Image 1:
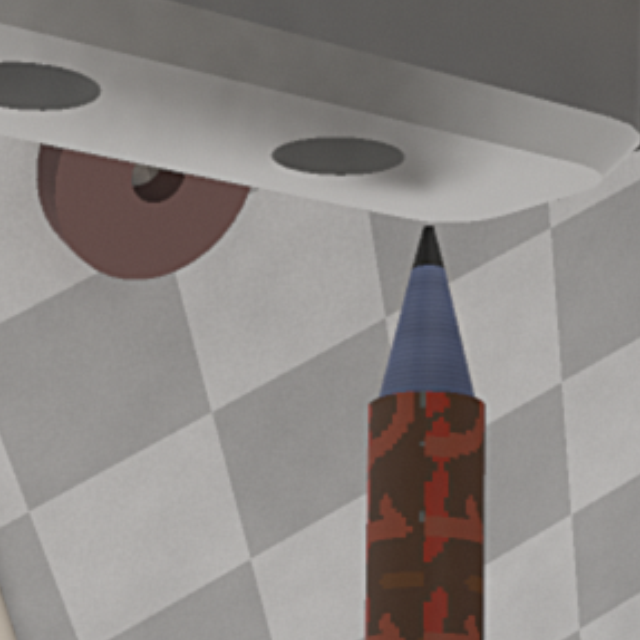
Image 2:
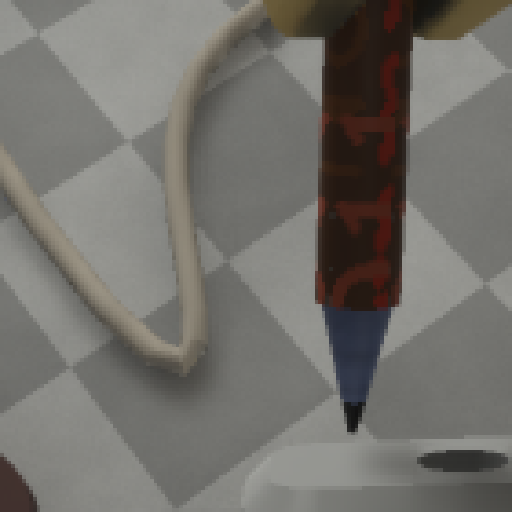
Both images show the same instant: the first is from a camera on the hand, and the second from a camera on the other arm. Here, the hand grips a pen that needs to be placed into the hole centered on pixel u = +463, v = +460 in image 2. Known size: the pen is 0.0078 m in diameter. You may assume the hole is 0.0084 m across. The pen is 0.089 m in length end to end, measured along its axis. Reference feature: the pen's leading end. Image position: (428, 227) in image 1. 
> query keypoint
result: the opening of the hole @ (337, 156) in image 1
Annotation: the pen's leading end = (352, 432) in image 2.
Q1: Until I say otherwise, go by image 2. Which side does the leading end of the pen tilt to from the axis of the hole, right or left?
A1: Left

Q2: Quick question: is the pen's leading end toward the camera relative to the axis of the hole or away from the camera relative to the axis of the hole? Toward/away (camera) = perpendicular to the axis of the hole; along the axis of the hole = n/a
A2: Away

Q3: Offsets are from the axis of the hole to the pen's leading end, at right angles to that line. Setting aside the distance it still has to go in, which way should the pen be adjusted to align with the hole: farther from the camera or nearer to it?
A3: Nearer

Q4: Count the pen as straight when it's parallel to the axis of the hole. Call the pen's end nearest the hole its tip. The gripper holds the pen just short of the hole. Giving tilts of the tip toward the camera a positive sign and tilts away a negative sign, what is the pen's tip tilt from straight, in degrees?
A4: -5°

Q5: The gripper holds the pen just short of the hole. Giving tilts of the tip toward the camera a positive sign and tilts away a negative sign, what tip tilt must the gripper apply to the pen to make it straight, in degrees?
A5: +5°
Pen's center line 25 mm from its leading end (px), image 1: (424, 596)
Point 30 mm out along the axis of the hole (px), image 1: (323, 635)
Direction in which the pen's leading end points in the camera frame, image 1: [0.02, -0.99, 0.11]
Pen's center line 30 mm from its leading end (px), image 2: (365, 103)
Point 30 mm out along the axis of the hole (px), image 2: (459, 126)
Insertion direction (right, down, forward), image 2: [0.01, 1.00, 0.07]
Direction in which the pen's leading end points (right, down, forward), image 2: [-0.05, 0.99, 0.16]
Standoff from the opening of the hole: 2.2 mm
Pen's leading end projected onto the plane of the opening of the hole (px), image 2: (352, 456)
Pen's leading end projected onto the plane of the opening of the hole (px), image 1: (429, 193)

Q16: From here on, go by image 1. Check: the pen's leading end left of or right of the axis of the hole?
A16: Right

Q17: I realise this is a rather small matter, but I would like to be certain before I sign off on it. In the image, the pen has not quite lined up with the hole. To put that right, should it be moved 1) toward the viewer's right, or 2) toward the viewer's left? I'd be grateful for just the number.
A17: 2

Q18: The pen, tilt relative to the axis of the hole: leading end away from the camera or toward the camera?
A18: Away
